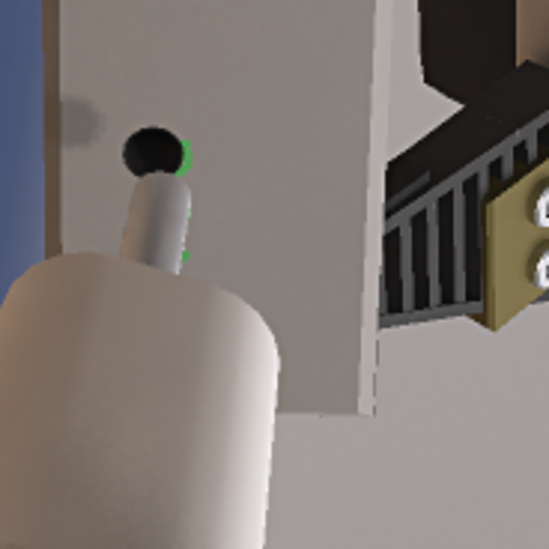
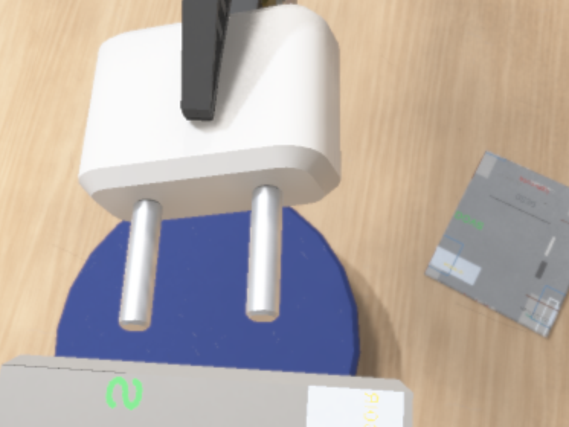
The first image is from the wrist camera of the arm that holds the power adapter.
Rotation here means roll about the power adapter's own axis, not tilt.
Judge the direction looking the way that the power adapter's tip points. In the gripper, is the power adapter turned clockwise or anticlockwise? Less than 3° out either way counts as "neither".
Clockwise
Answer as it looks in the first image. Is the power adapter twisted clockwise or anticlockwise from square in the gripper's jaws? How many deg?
Clockwise, 15°
